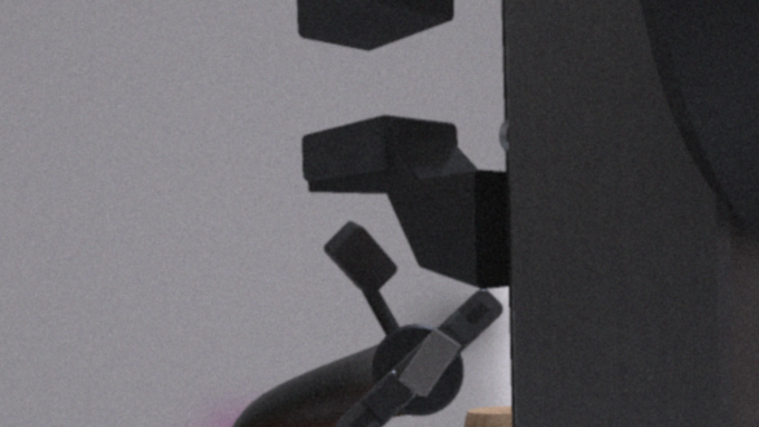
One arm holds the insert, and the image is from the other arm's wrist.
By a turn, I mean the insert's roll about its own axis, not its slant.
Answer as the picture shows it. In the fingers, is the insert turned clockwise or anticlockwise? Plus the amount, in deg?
Anticlockwise, 12°
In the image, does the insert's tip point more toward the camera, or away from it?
Toward
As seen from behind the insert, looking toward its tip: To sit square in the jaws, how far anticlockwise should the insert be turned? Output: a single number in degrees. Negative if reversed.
+12
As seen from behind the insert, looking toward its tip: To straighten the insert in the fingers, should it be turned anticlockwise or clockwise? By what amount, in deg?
Anticlockwise, 12°
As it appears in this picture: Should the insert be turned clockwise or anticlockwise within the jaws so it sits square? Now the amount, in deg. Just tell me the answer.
Clockwise, 12°
